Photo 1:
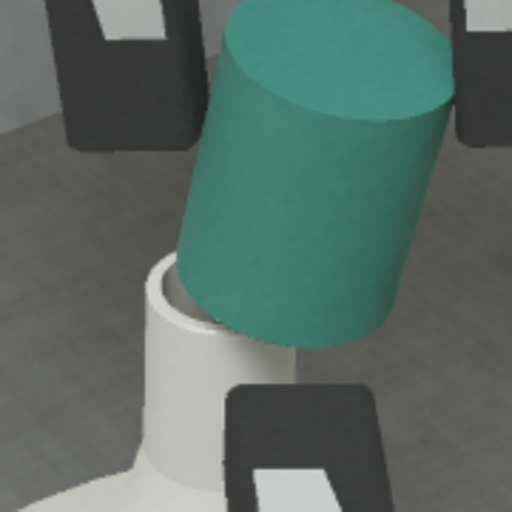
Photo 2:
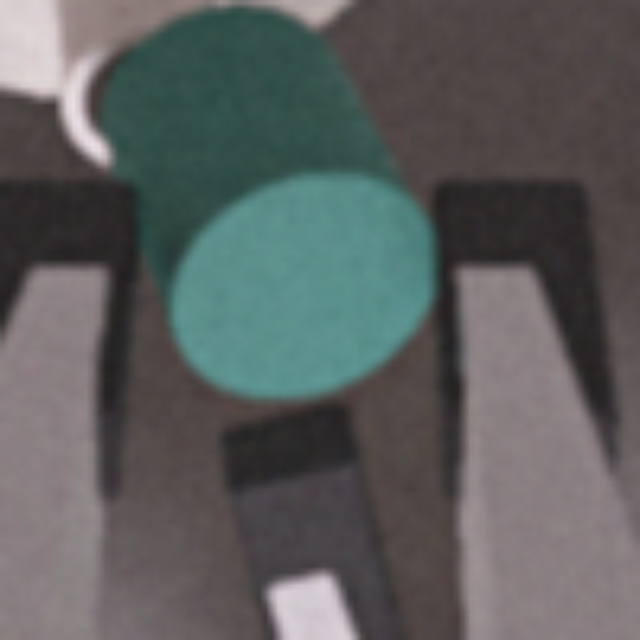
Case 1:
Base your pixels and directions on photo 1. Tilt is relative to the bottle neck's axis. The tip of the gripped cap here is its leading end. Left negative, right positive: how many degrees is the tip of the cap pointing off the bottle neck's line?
-9°

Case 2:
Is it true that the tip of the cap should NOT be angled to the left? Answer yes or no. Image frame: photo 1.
yes

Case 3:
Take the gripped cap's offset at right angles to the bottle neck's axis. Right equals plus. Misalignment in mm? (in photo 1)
4 mm

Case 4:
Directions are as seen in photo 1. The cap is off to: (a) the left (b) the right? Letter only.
b
